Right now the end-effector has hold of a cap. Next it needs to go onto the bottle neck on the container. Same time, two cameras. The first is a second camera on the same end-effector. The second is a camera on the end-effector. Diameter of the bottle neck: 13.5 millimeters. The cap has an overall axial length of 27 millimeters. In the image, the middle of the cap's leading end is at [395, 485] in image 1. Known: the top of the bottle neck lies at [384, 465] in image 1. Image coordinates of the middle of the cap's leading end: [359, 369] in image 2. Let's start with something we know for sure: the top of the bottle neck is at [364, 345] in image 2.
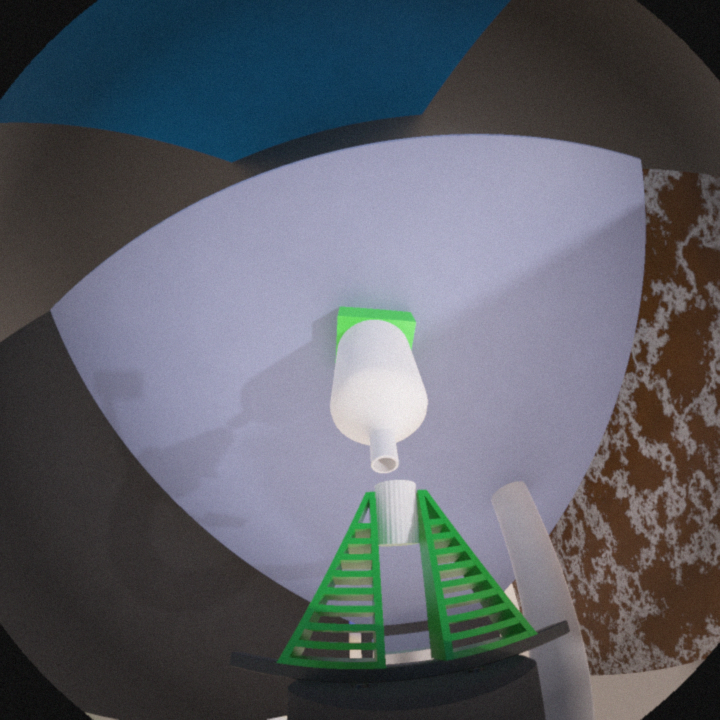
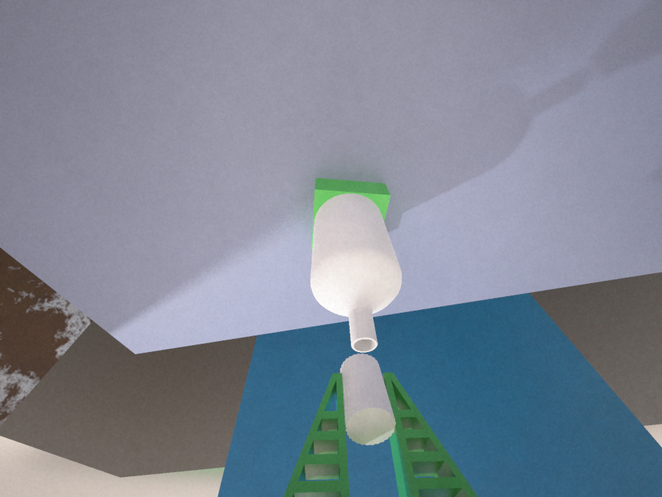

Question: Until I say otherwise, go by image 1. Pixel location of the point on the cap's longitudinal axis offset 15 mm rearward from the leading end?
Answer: [396, 517]
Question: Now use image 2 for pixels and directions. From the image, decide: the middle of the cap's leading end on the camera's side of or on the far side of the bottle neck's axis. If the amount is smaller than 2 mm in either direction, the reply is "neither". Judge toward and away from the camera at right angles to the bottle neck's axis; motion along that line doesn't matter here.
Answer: neither
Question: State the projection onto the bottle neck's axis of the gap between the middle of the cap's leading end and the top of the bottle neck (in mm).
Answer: 12.6
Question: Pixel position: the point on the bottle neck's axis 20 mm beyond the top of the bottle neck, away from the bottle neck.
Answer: [369, 386]
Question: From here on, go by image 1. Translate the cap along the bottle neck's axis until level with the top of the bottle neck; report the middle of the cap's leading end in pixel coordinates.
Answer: [392, 465]
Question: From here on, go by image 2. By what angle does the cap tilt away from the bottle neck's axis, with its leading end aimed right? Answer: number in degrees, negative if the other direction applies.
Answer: -3.9
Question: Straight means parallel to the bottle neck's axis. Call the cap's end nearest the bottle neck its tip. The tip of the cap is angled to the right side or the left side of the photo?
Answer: It is angled to the left side.
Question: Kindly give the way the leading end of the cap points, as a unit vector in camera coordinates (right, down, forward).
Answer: [-0.05, -0.29, 0.95]
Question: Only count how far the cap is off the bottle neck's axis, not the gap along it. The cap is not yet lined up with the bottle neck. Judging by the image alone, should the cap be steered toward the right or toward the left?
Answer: Toward the right
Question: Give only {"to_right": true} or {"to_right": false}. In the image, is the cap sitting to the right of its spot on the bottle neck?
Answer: {"to_right": false}
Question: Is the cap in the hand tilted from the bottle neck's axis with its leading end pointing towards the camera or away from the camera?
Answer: Away
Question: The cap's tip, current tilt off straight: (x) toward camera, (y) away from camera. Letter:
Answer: y
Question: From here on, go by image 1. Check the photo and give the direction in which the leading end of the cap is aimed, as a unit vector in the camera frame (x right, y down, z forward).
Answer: [0.00, -0.75, 0.66]
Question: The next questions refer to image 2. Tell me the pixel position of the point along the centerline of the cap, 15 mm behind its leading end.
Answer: [365, 397]
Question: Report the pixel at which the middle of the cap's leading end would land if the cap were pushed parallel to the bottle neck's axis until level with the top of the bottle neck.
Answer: [357, 345]
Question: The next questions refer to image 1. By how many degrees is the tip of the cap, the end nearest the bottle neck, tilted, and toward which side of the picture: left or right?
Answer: 3.6° to the right
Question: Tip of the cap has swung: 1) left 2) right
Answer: 2
